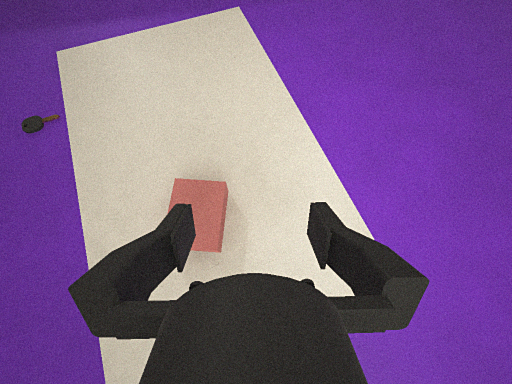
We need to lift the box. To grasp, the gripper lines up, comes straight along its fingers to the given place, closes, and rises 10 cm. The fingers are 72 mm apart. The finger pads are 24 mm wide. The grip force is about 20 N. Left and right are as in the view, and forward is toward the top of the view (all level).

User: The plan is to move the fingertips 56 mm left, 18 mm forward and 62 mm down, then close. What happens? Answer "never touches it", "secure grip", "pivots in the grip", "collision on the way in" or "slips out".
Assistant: secure grip

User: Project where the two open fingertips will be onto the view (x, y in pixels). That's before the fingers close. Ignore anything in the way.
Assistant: [151, 214] and [229, 213]

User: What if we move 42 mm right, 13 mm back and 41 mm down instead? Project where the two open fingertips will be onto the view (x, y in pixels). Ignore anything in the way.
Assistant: [259, 247] and [349, 245]

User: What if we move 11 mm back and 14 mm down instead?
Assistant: [197, 240] and [304, 238]

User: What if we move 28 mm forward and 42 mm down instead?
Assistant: [209, 197] and [293, 196]

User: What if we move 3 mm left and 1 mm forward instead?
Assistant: [188, 217] and [302, 216]
